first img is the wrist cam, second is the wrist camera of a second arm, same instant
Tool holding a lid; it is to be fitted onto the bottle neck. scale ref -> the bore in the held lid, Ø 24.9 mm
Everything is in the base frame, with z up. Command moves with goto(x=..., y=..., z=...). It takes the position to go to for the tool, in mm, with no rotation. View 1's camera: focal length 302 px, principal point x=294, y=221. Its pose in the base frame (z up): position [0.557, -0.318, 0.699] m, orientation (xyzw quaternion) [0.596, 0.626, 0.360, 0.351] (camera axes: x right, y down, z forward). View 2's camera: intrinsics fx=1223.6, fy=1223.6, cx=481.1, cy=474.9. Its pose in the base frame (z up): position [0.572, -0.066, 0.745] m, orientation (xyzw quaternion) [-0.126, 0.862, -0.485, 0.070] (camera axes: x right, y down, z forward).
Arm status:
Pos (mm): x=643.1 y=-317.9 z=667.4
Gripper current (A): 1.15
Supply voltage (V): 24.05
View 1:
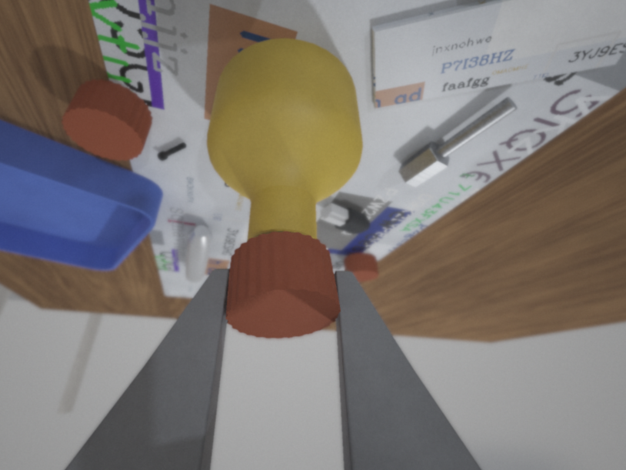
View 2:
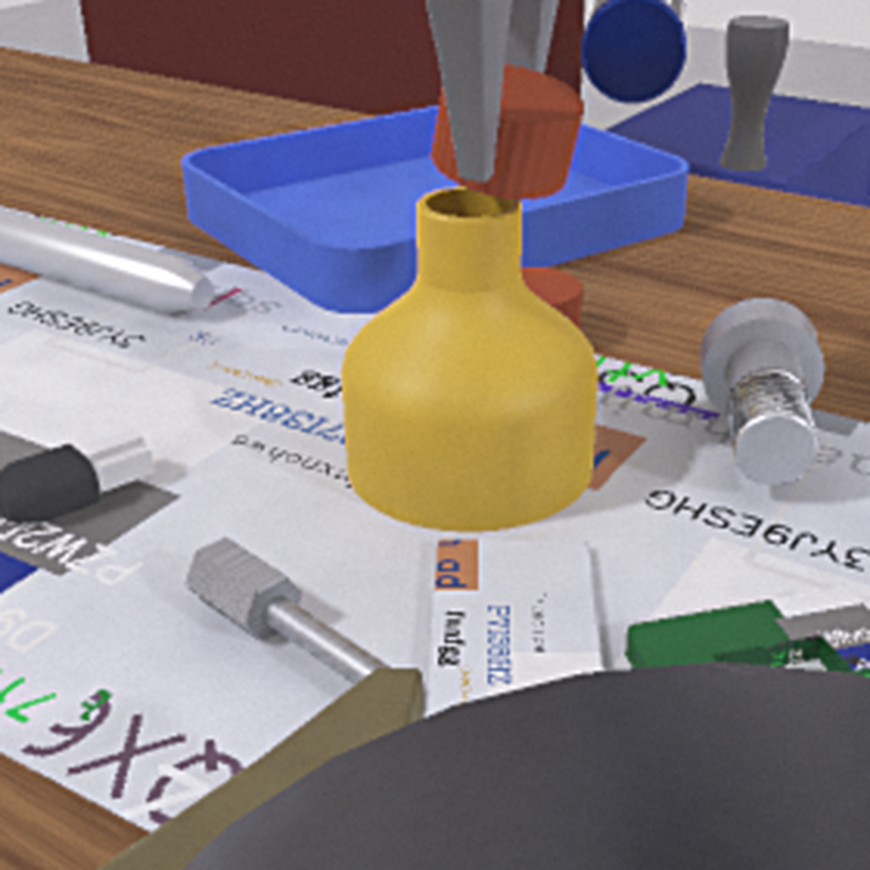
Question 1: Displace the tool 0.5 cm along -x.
goto(x=638.1, y=-317.9, z=667.4)
